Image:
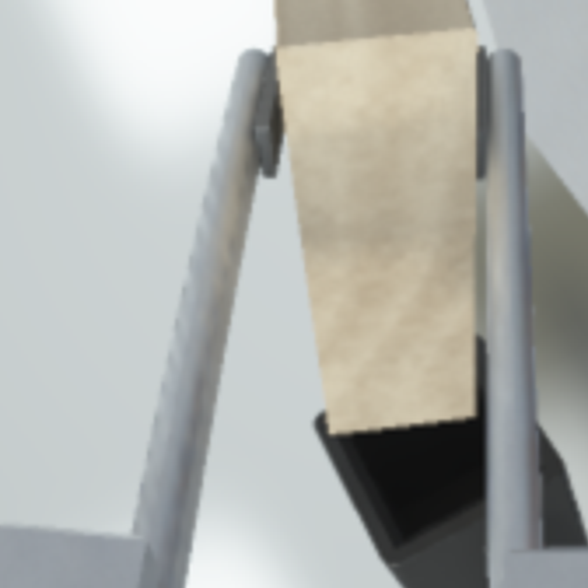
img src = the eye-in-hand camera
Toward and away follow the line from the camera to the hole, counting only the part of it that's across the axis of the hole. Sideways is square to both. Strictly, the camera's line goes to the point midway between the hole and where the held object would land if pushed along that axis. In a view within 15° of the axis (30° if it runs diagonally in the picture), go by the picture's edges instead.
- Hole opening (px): (434, 444)
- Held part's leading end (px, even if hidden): (393, 370)
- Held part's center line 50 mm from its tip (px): (377, 156)
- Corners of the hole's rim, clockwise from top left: (342, 424), (465, 359), (531, 463), (400, 535)
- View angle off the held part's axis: 37 degrees
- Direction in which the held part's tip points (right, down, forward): [-0.01, 0.78, 0.62]
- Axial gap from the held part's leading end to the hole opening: 13.9 mm
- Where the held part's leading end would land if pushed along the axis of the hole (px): (412, 408)
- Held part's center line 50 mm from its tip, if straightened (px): (303, 188)

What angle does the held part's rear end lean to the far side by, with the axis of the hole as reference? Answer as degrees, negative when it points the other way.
1

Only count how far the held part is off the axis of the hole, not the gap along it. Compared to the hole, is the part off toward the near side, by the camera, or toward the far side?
Toward the far side, 8.8 mm.

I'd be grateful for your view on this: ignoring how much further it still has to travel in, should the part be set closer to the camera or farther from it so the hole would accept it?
closer

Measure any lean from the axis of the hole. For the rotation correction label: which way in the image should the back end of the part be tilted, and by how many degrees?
Left, 13°

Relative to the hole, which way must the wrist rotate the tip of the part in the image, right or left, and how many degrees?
Right, 13 degrees

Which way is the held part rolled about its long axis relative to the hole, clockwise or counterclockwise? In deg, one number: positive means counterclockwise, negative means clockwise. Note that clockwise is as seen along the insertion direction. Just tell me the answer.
-17

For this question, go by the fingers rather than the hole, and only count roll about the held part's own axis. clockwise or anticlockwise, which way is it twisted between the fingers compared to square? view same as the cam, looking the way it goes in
anticlockwise

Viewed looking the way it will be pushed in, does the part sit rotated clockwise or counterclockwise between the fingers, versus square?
counterclockwise
